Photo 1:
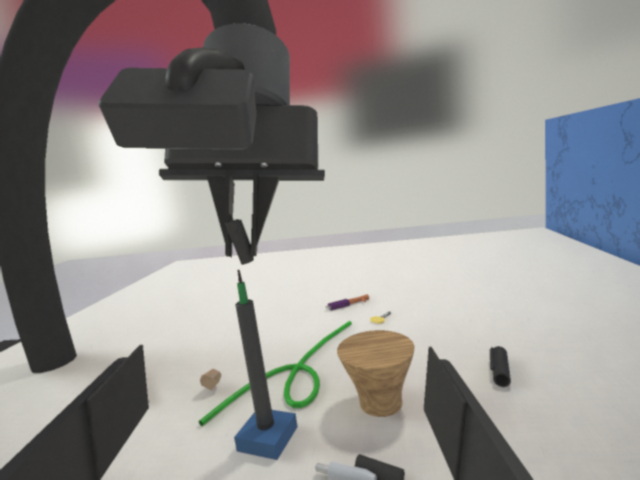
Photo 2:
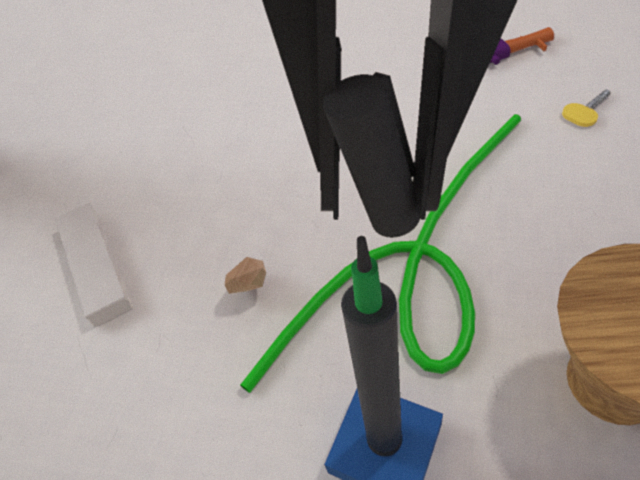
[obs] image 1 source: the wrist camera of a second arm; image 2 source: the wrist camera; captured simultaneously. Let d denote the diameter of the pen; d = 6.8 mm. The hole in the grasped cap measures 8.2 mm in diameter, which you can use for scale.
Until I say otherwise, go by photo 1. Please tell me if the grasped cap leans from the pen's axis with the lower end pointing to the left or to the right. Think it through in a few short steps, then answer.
Lower end at [247, 262]
30 mm back along its center line: [233, 224]
If it were straight, that would be at [241, 223]
The difference has a component of 7.8 px to the left
At about 1.39 px/mm, that's 7.8 / 1.39 = 5.6 mm
Its upper end leans asin(5.6 / 30) = 11° that way, so its lower end points to the right
So: right

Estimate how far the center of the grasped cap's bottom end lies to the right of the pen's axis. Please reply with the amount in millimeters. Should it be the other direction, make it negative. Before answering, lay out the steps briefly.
Lower end at [247, 262], pen at [238, 269]
Gap along the axis ≈ 4.5 mm
Pushed straight on, it lands at [248, 267]
Its miss has a component of 10.4 px to the right
Scale that way ≈ 1.36 px/mm
Offset = 10.4 / 1.36 = 7.6 mm
So: 7.6
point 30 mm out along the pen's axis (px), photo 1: [231, 230]
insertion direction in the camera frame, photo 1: [0.13, 0.97, 0.20]
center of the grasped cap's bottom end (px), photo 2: [395, 217]
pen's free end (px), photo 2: [361, 239]
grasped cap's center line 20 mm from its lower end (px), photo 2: [372, 151]
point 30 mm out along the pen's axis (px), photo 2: [348, 132]
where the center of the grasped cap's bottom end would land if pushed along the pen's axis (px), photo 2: [396, 231]
